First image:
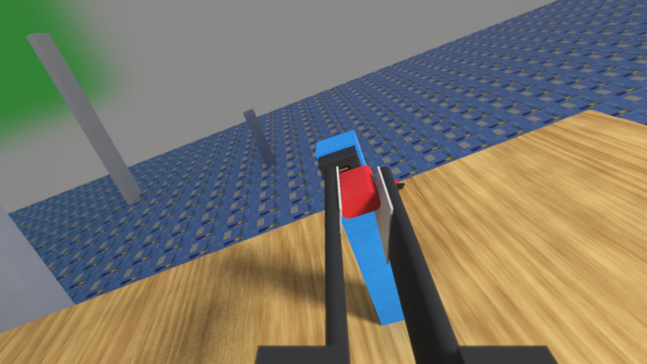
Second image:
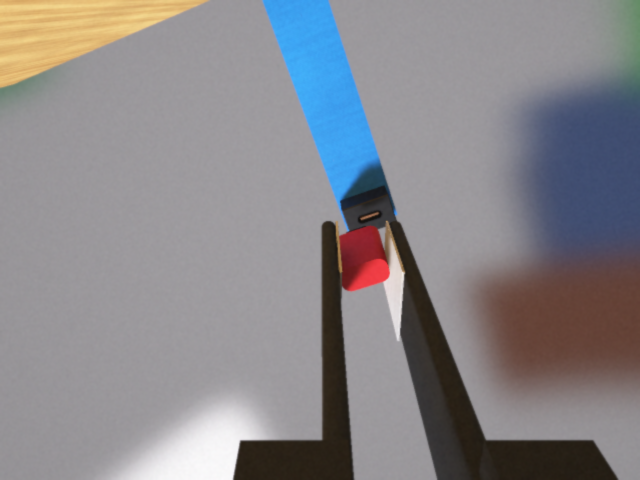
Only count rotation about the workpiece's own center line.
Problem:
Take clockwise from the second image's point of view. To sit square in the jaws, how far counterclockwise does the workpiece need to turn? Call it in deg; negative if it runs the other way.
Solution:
-20
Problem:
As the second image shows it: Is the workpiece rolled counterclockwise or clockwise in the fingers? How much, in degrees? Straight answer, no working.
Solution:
20° counterclockwise
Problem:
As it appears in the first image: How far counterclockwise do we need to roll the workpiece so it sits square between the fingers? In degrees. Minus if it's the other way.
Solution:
-20
